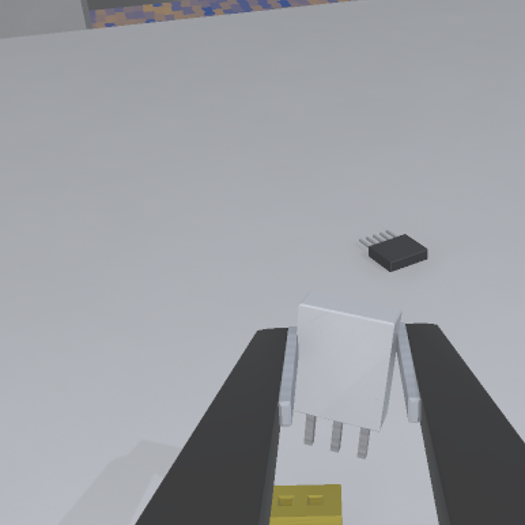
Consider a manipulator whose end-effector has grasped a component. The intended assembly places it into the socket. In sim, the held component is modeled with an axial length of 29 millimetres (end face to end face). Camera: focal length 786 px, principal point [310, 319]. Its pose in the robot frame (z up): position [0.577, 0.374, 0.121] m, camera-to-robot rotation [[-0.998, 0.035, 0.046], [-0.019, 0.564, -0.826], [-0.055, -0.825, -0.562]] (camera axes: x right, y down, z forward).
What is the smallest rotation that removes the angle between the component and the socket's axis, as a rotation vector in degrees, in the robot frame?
[4, 7, 1]
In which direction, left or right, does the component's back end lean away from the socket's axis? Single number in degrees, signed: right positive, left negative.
7
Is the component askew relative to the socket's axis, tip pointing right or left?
left
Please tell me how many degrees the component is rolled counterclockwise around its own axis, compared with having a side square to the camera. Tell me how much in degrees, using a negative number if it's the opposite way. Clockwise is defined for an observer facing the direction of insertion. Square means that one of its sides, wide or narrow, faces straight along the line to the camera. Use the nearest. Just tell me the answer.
-12
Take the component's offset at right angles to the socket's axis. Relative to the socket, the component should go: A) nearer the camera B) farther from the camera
A
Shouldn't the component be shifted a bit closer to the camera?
Yes
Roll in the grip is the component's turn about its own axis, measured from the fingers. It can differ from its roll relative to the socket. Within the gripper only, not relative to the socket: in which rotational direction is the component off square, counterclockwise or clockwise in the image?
Clockwise
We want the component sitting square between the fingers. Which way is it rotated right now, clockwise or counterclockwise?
Right now it's rotated clockwise, by 16°.
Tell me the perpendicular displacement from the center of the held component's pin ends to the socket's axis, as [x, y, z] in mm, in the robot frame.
[8.6, 10.5, 2.0]
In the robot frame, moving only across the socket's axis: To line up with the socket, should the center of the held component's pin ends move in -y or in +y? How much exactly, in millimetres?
11 mm +y
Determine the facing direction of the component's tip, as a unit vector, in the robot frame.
[0.13, 0.12, -0.98]
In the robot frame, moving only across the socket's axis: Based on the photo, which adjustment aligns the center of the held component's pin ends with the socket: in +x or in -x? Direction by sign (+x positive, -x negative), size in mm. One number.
9
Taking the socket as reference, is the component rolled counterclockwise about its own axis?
no
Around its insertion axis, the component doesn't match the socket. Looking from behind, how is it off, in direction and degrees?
Clockwise by 16°
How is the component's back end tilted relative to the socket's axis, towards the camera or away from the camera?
towards
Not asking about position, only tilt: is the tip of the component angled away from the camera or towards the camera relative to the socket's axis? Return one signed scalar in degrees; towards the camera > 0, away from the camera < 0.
-4
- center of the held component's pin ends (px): [335, 449]
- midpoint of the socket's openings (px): [286, 500]
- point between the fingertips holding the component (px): [346, 334]
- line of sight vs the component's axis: 53 degrees
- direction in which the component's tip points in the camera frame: [-0.07, 0.88, 0.46]
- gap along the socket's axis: 3 mm
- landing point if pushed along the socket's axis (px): [335, 464]
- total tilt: 8 degrees
